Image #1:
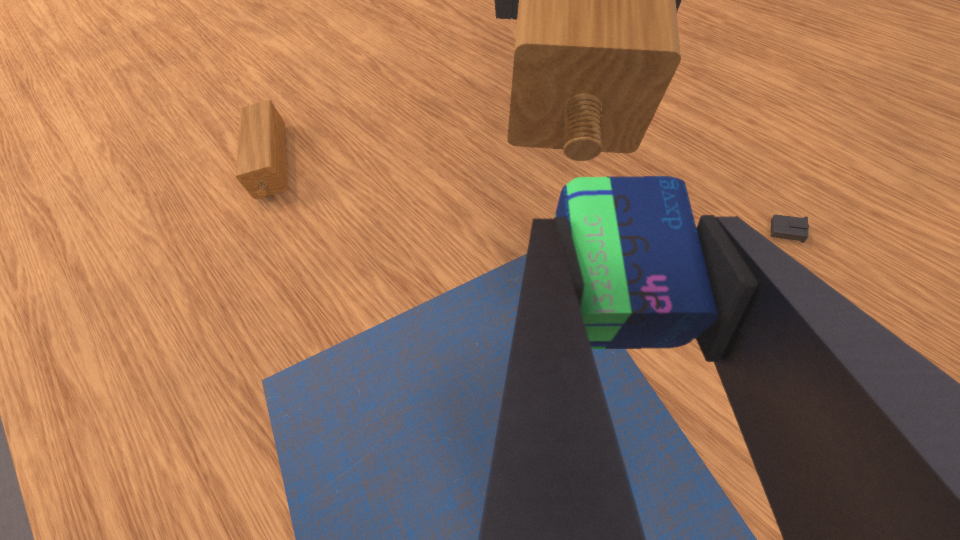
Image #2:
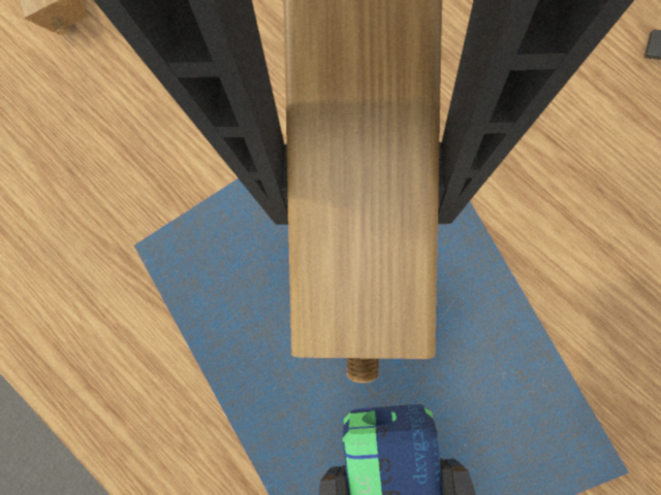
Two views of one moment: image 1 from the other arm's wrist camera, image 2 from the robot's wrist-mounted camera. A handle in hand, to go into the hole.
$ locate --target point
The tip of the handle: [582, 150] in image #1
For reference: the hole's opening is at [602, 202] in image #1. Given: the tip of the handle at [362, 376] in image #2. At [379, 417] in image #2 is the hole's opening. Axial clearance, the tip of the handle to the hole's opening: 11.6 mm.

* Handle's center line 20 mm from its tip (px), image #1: [583, 74]
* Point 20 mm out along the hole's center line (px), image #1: [590, 125]
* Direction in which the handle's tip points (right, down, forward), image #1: [-0.09, 0.93, -0.37]
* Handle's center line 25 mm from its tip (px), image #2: [362, 277]
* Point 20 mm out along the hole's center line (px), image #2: [371, 339]
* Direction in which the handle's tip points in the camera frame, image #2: [0.01, 0.98, 0.20]
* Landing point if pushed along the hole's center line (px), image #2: [367, 421]
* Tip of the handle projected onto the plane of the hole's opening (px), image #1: [588, 197]

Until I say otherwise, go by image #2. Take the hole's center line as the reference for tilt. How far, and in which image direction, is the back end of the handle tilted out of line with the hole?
5° to the right

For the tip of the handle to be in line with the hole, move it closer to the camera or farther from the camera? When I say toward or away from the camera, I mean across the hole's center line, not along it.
Farther

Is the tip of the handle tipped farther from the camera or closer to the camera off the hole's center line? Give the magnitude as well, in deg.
5° farther

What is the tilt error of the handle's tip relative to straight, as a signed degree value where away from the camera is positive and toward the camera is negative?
+5°

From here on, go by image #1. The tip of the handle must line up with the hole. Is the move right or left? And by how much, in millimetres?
2.3 mm right
